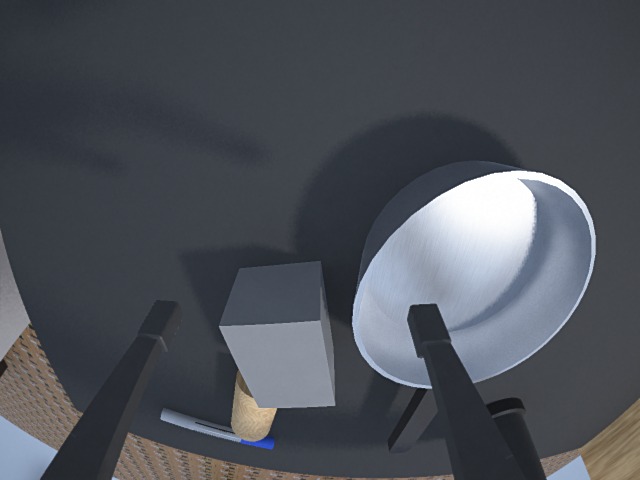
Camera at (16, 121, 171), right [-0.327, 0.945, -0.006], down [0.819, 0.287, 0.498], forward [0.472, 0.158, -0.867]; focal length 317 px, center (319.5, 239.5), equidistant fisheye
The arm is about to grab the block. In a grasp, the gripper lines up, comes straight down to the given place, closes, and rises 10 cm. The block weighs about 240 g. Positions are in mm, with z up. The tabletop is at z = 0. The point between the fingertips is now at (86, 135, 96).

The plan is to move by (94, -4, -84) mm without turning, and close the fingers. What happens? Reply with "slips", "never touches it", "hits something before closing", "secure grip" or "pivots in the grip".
hits something before closing

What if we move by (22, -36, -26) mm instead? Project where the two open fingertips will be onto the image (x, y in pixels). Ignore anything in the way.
(128, 279) and (290, 285)

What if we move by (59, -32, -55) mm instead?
(159, 299) and (284, 305)
